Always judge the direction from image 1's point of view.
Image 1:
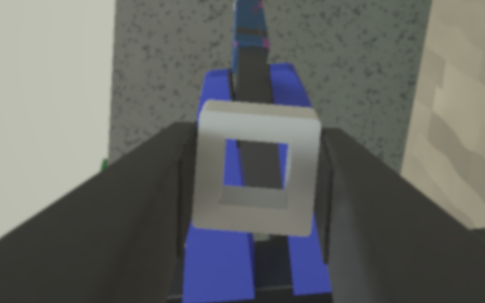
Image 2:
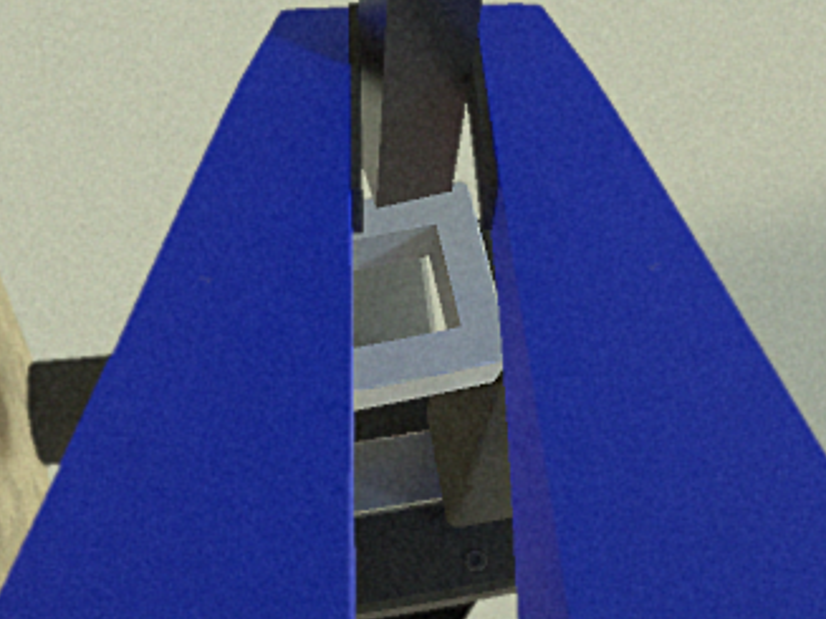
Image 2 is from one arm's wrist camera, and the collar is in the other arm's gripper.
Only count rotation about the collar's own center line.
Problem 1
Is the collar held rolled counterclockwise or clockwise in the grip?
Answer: clockwise
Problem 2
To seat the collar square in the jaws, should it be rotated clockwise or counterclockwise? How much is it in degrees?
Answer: counterclockwise, 2°
